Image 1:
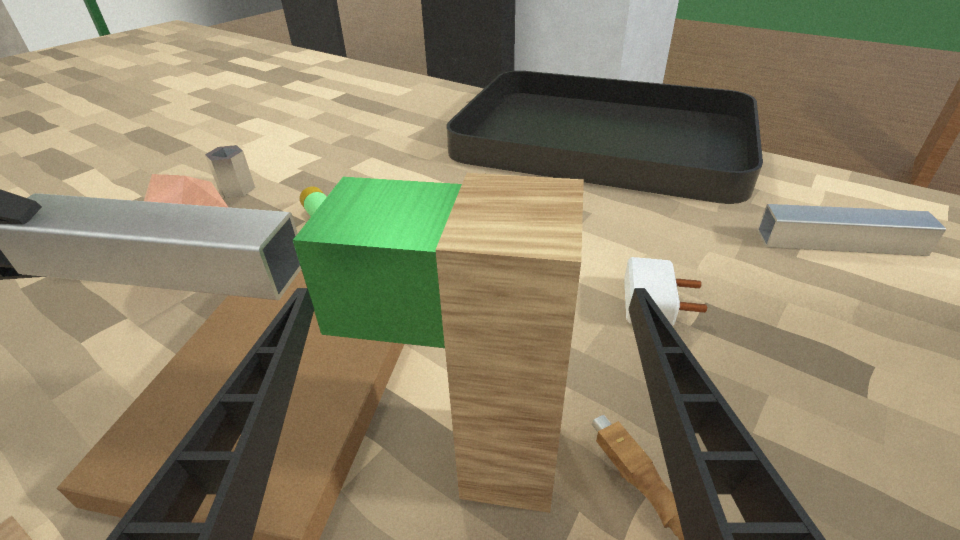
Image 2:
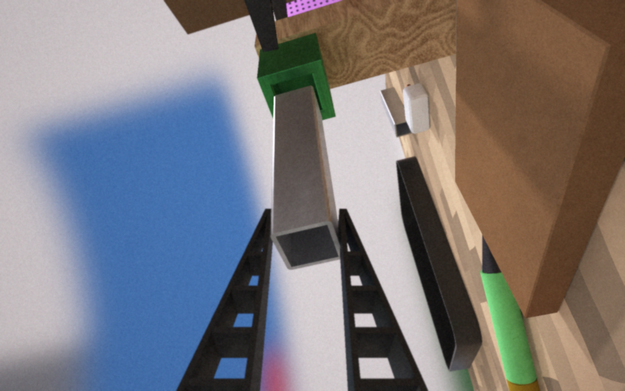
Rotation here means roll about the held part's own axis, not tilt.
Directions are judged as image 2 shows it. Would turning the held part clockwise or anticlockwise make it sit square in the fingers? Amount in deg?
15° clockwise
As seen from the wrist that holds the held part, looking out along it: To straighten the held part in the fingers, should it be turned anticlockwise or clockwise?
Clockwise
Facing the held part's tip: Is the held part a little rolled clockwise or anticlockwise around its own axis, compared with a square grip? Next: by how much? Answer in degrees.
15° clockwise
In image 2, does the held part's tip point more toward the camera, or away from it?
Away
